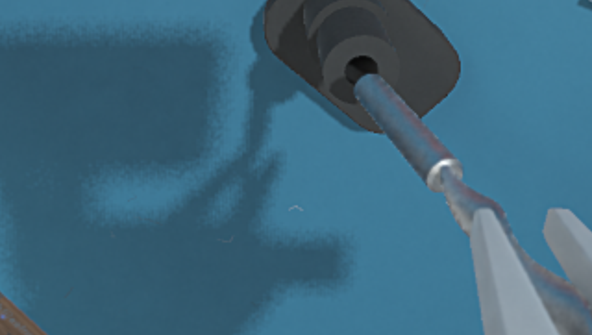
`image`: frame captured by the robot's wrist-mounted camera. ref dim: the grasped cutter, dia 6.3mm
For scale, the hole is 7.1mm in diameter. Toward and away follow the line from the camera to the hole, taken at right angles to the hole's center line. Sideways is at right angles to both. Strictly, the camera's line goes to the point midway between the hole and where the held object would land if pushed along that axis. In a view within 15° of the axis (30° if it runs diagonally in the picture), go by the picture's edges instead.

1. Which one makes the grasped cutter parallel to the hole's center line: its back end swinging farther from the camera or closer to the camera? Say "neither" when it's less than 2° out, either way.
closer
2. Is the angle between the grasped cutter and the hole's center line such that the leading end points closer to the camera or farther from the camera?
closer
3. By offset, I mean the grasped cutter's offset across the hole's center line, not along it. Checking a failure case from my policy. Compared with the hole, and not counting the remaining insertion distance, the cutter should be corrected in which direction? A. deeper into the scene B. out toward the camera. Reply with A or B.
A
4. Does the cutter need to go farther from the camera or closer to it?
Farther from the camera, by 0.7 mm.
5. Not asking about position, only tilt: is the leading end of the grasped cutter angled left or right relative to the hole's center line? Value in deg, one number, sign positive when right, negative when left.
-14
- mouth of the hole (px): [361, 71]
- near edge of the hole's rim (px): [356, 56]
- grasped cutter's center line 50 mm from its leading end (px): [533, 277]
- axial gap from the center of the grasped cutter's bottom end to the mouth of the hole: 8.5 mm
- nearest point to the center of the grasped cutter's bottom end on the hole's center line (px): [367, 89]
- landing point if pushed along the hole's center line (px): [361, 67]
